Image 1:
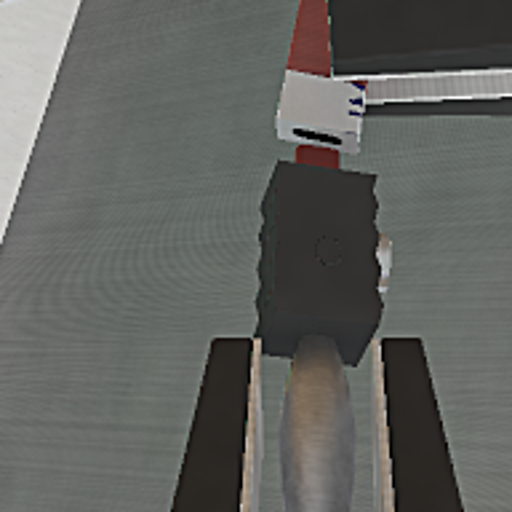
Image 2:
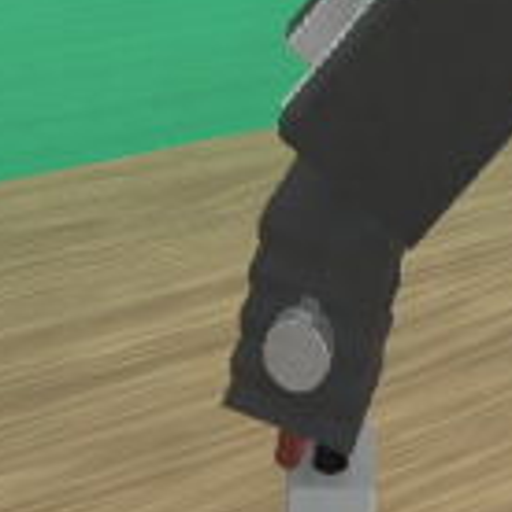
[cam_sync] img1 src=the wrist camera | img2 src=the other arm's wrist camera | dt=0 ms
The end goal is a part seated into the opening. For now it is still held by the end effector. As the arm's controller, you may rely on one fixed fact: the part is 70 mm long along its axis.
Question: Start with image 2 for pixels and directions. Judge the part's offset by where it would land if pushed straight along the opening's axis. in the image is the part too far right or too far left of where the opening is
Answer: too far left

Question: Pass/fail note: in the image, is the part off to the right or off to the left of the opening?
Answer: Off to the left

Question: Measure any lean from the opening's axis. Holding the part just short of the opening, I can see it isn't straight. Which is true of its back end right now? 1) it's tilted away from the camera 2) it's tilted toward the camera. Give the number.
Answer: 2

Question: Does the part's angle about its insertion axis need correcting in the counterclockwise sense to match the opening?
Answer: Yes.

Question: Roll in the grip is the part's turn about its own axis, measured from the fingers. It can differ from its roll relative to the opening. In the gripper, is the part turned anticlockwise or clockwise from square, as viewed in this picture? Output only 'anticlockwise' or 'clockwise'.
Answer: clockwise

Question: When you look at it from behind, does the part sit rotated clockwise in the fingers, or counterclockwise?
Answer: clockwise

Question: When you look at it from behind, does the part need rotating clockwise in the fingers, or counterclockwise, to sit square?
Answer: counterclockwise

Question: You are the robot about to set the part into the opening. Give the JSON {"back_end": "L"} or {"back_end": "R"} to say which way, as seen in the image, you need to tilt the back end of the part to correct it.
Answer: {"back_end": "L"}

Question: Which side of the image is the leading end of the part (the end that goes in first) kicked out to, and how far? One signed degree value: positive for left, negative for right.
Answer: 11.6°

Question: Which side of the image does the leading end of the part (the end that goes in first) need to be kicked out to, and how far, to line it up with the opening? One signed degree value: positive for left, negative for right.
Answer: -11.6°
